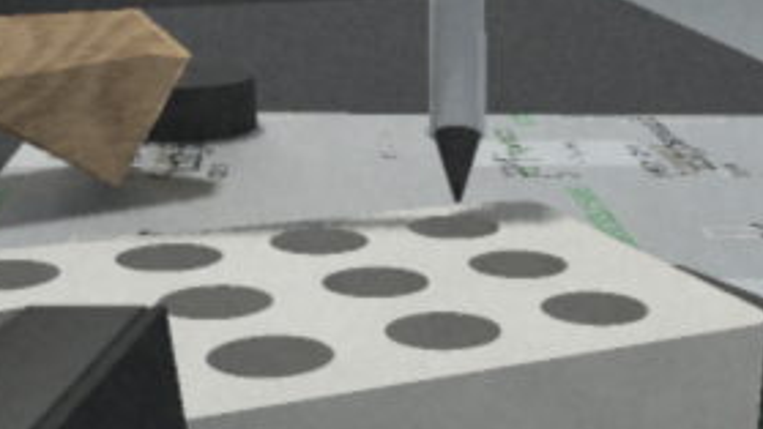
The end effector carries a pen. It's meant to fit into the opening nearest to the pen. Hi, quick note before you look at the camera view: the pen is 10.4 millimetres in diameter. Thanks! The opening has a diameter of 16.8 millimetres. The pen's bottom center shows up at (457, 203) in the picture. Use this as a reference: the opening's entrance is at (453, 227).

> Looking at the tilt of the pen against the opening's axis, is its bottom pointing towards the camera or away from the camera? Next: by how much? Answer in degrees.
34° towards
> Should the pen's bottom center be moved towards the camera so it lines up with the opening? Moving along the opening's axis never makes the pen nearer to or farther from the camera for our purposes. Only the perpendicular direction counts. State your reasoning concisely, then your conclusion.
Bottom at (457, 203), opening at (453, 227)
Gap along the axis ≈ 2.9 mm
Pushed straight in, it lands at (457, 218)
Its miss has a component of 8.6 px away from the camera
Scale that way ≈ 1.42 px/mm
Offset = 8.6 / 1.42 = 6.1 mm
So: yes
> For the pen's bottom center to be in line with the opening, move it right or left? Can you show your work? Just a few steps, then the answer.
Bottom at (457, 203), opening at (453, 227)
Gap along the axis ≈ 2.9 mm
Pushed straight in, it lands at (457, 218)
Its miss has a component of 4.2 px right
Scale that way ≈ 5.5 px/mm
Offset = 4.2 / 5.5 = 0.8 mm
So: left
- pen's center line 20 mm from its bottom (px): (457, 101)
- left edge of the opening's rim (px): (406, 226)
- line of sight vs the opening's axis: 75°
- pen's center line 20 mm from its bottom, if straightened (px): (456, 92)
